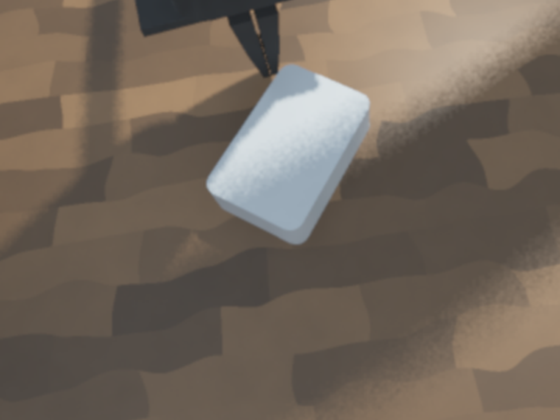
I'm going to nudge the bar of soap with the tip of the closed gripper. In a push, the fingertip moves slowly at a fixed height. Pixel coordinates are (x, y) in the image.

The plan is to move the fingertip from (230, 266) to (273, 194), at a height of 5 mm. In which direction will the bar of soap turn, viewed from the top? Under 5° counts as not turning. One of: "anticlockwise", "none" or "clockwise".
none
